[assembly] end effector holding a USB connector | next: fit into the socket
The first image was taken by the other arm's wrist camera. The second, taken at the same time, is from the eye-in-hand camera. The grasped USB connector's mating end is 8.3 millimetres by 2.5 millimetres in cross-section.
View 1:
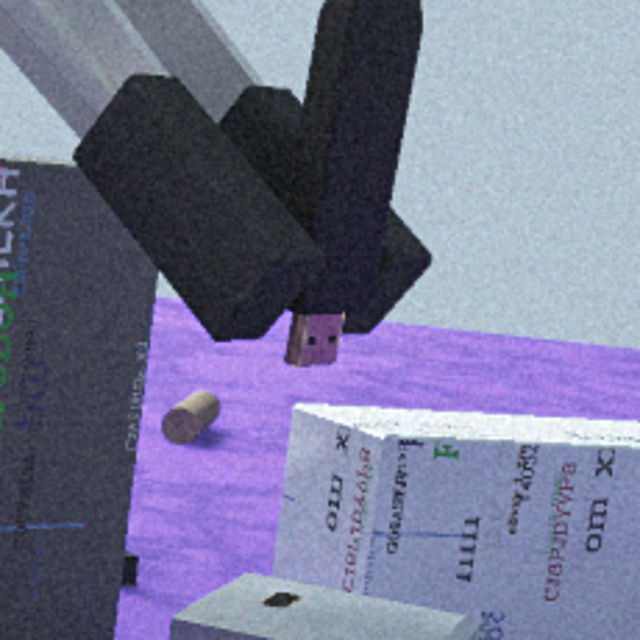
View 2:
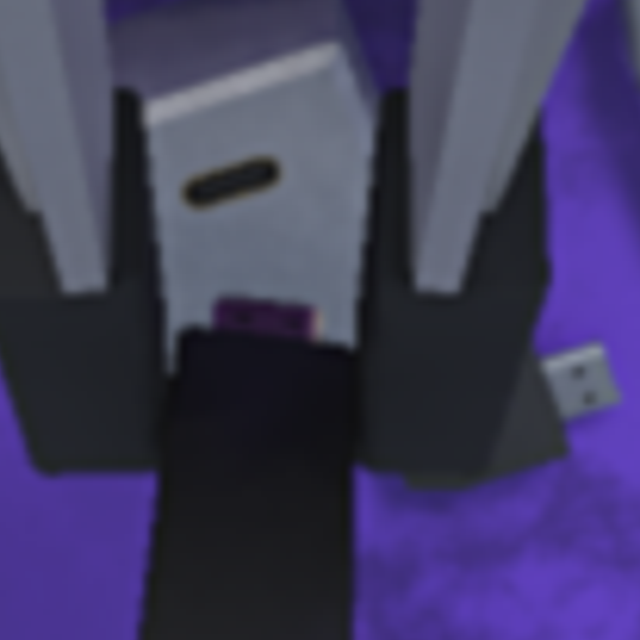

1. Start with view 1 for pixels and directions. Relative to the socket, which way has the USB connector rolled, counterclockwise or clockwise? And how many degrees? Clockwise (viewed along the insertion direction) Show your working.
Across its leading end, its midline runs from [302, 361] to [317, 366]
Matched to the socket, that would run from [299, 361] to [319, 366]
So it's rolled about 27° clockwise
Answer: clockwise, 27°
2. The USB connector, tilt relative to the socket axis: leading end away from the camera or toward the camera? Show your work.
If it were straight, the USB connector would be seen about 84° from end-on
It's seen about 78° from end-on
Its tail end leans 84 - 78 = 6° toward the camera, so its leading end points away from the camera
Answer: away
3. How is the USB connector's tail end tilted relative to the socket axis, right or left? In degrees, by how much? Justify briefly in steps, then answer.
Leading end at [309, 363]
30 mm back along its center line: [353, 120]
If it were straight, that would be at [341, 117]
The difference has a component of 12.4 px right
At about 8.46 px/mm, that's 12.4 / 8.46 = 1.5 mm
Its tail end leans asin(1.5 / 30) = 3° that way, so its leading end points left
Answer: right, 3°
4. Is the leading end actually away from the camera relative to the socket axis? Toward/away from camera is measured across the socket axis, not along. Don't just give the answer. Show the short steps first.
View 1: leading end at [309, 363], socket at [281, 600]
View 2: leading end at [267, 310], socket at [231, 182]
Let g be the gap along the axis, d the offset away from view 1's camera, and s the offset to the right in view 1
s ≈ -0.2 mm
In view 1 it looks 28.7 mm out along the axis: 0.98 g + 0.22 d = 28.7
In view 2 it looks 2.4 mm across the axis (right is positive): 0.84 d + 0.55 s = 2.4
Solving: g = 28.6 mm, d = 3.0 mm
Answer: yes
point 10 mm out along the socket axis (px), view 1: [291, 519]
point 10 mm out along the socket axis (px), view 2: [232, 229]
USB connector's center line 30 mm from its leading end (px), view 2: [249, 563]
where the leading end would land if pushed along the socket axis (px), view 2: [259, 163]
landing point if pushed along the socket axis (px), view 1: [280, 594]
